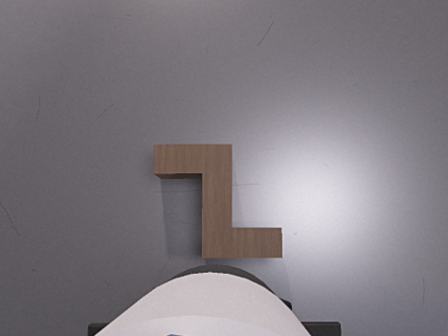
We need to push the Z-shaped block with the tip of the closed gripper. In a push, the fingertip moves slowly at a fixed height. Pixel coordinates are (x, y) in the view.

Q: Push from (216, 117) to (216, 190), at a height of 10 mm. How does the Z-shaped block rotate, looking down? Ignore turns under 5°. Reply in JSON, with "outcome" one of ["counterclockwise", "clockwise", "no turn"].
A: {"outcome": "no turn"}
